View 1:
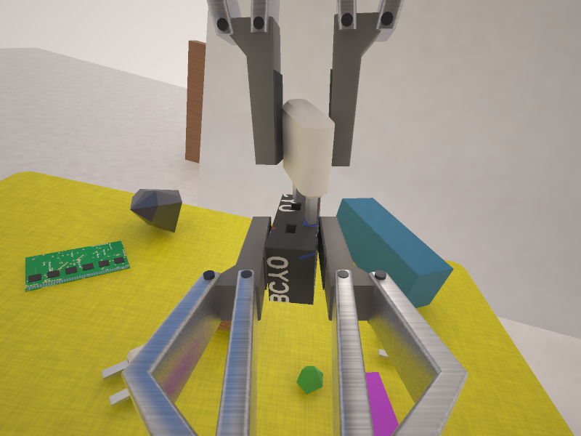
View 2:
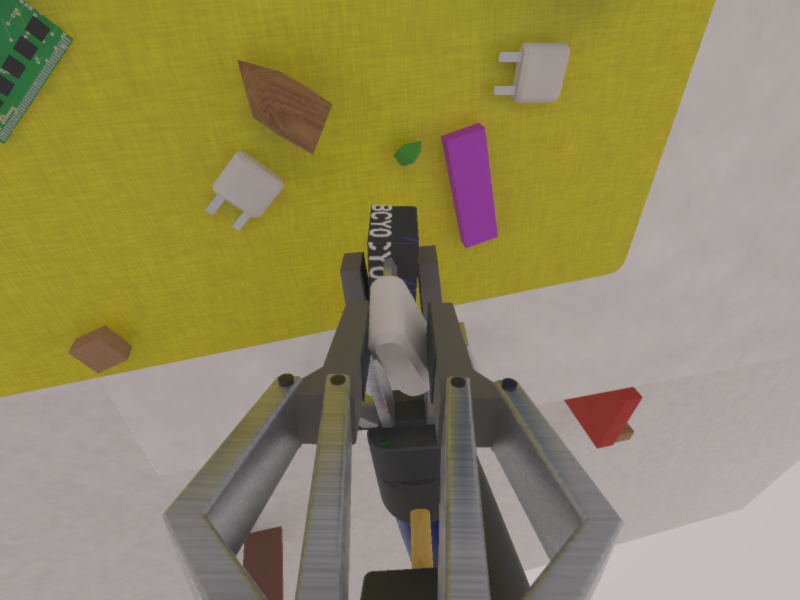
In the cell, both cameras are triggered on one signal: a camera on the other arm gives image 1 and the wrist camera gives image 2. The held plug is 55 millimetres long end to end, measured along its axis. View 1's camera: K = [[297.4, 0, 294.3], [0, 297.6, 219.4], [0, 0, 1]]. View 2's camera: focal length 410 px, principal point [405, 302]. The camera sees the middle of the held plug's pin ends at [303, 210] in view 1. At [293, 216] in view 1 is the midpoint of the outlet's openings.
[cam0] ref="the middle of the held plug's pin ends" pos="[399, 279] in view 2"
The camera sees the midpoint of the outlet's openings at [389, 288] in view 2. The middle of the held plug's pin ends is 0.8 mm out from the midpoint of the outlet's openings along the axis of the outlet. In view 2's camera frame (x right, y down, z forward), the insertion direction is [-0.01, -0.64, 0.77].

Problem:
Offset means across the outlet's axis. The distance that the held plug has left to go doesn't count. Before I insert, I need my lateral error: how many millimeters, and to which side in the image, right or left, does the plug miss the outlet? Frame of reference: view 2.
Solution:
4.9 mm, right
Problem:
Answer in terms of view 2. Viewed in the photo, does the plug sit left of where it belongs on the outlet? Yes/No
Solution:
No
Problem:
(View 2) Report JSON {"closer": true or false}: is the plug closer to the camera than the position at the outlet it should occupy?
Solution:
{"closer": true}
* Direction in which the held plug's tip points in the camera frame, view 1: [0.00, 0.81, 0.58]
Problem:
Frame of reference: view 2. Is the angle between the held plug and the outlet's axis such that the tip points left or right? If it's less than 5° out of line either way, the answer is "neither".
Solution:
neither
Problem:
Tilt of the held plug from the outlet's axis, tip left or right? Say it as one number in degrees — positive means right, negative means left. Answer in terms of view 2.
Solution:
-1.2
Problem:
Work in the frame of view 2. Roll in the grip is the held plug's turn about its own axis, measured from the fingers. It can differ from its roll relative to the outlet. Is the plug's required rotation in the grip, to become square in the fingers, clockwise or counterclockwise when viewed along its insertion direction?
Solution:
Clockwise
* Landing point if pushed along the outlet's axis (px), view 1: [303, 211]
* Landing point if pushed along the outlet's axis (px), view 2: [399, 278]
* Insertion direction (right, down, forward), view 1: [0.01, 0.84, 0.54]
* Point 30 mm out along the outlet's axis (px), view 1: [292, 164]
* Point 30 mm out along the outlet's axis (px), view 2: [388, 330]
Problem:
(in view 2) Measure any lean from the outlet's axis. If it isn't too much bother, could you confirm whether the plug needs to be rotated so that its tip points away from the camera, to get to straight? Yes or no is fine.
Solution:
Yes
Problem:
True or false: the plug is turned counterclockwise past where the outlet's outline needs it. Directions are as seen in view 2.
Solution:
True
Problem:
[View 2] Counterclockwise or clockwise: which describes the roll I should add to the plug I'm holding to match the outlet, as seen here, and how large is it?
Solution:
Clockwise, 24.5°.
